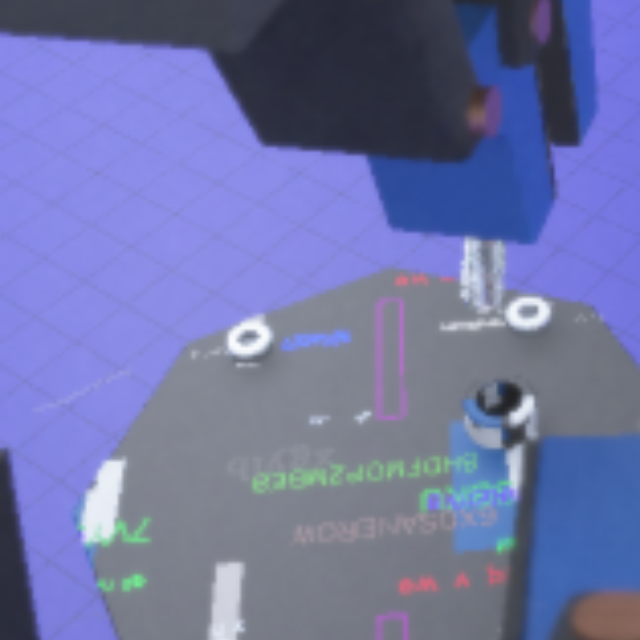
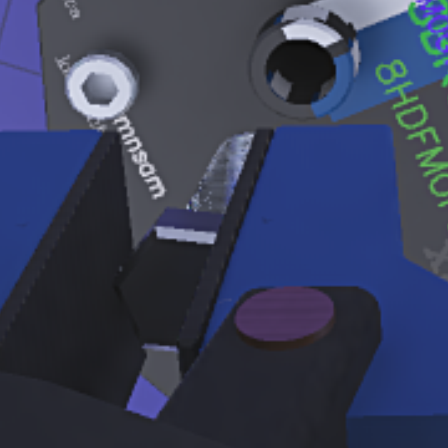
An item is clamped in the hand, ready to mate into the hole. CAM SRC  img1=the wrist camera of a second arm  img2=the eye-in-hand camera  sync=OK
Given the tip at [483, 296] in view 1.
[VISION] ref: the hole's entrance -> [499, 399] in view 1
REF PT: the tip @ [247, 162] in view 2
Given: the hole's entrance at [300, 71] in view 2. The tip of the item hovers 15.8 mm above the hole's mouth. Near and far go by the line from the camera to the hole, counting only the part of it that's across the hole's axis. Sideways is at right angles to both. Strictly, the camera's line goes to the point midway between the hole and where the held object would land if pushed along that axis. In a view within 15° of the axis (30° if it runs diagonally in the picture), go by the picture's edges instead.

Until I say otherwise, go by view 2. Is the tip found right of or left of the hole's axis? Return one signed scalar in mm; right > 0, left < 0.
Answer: -1

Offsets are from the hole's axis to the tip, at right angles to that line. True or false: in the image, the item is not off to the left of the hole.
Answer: False

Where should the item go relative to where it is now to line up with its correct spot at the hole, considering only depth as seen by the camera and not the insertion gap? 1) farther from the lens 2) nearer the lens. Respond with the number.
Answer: 2

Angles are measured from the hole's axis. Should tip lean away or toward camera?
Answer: toward

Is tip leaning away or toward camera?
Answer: away
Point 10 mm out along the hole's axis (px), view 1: [493, 344]
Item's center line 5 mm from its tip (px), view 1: [484, 268]
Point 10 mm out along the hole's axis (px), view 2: [284, 114]
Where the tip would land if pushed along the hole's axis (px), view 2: [276, 90]
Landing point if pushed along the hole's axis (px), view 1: [492, 384]
